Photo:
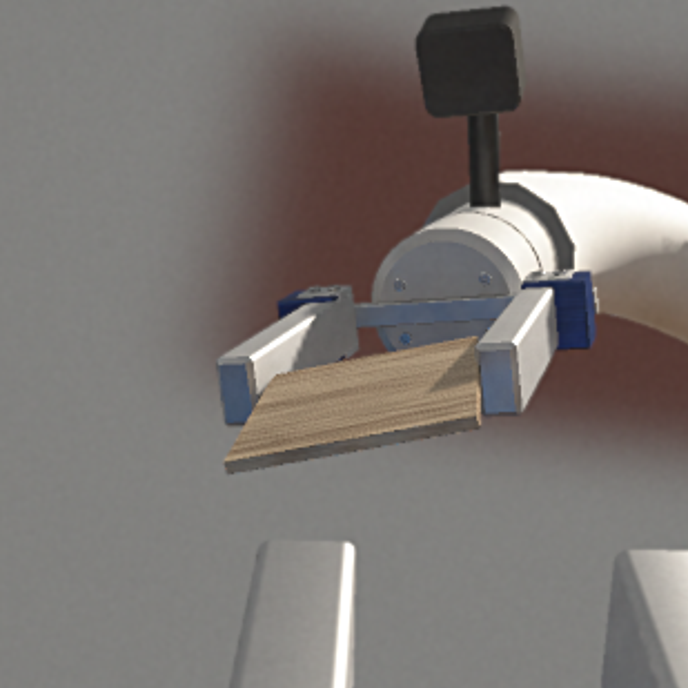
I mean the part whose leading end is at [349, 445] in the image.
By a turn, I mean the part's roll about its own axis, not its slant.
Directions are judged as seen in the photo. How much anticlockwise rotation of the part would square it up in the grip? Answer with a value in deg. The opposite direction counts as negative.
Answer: -5

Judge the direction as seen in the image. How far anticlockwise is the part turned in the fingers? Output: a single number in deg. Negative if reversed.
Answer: 5

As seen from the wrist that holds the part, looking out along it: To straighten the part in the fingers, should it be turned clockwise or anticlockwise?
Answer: Anticlockwise
